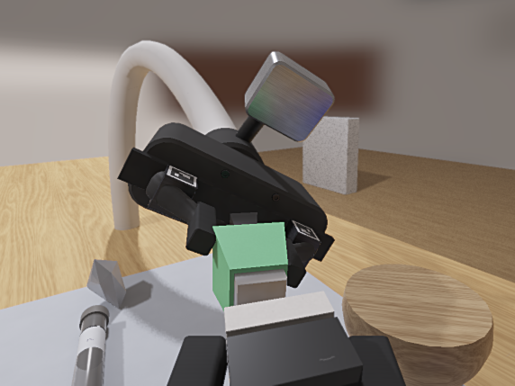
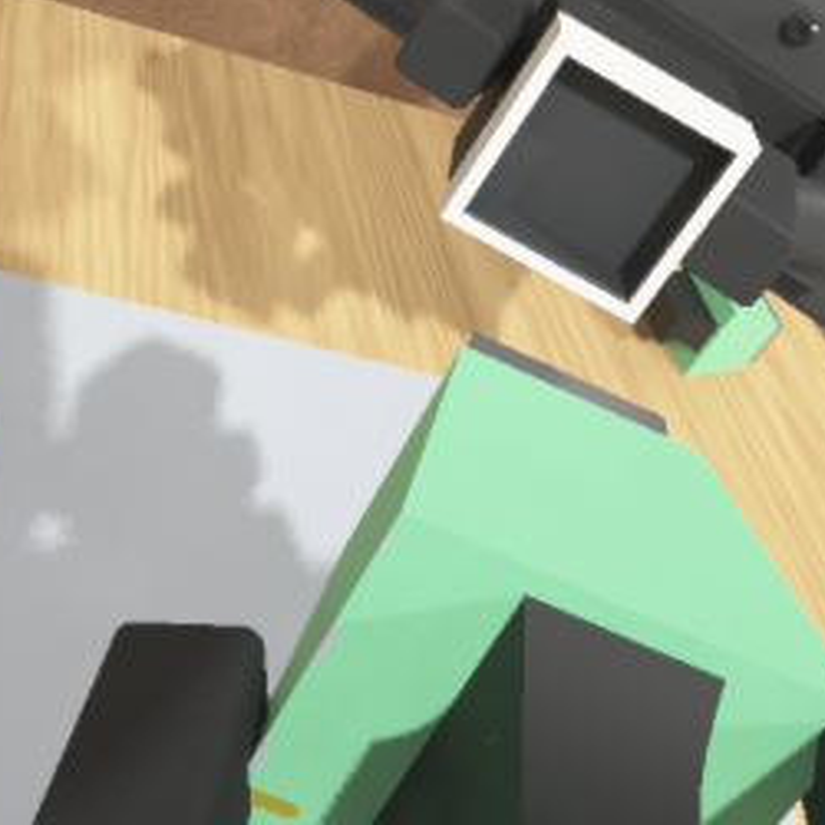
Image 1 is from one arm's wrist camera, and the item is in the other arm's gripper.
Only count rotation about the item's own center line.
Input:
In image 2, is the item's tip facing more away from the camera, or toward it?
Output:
away
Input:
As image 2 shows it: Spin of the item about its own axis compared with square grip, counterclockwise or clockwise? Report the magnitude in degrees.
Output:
clockwise, 27 deg
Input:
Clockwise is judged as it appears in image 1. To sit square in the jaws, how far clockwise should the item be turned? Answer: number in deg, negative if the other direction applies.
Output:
27
